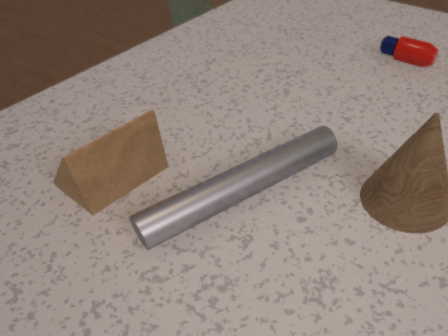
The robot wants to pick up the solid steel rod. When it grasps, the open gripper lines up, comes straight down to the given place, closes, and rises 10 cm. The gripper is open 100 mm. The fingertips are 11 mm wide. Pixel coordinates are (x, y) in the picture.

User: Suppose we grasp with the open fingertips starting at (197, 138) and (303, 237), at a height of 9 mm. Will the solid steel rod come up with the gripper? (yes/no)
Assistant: yes
